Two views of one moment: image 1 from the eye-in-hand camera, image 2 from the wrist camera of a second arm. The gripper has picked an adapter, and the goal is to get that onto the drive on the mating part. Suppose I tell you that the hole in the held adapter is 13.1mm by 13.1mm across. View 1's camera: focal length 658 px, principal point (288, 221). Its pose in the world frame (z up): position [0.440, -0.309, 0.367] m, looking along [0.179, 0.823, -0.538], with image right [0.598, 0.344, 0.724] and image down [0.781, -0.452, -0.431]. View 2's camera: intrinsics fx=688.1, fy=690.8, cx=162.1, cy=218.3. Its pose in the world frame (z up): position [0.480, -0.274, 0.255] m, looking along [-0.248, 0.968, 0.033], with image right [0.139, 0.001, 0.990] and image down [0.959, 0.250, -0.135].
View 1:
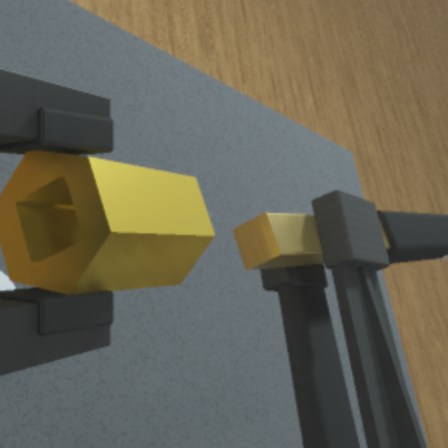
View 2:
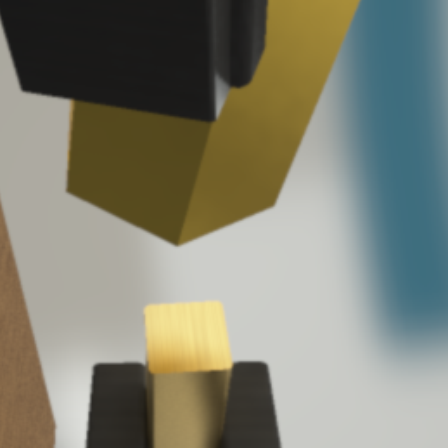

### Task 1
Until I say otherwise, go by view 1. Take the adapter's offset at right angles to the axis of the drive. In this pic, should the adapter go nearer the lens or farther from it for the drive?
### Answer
Nearer

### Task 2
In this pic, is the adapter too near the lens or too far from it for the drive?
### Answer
Too far

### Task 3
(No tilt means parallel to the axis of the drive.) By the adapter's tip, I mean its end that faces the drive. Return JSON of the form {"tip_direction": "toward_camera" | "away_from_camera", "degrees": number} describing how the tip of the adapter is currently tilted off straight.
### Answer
{"tip_direction": "away_from_camera", "degrees": 9}

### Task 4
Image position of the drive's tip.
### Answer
(255, 241)

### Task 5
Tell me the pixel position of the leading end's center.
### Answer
(162, 226)

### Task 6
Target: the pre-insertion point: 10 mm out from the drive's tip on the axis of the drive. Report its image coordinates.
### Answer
(234, 242)

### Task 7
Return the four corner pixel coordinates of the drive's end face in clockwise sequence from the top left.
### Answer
(231, 229), (266, 211), (281, 254), (245, 271)

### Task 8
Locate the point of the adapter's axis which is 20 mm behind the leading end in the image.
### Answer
(109, 223)

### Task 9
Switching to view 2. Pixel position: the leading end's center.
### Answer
(168, 158)

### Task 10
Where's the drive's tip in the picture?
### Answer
(187, 335)

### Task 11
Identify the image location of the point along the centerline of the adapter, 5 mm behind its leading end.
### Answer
(175, 129)

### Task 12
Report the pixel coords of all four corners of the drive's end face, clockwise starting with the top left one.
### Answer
(144, 305), (221, 300), (233, 368), (149, 374)

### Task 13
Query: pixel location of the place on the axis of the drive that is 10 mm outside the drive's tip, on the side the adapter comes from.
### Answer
(189, 297)

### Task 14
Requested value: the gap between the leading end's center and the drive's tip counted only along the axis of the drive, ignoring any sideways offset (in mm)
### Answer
32

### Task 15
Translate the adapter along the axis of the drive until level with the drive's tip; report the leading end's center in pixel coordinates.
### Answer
(165, 308)

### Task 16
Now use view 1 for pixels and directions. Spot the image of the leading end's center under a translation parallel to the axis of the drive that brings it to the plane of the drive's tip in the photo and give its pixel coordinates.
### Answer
(241, 227)

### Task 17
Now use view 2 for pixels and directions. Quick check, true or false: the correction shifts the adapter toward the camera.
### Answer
True

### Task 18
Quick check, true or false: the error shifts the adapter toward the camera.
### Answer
False
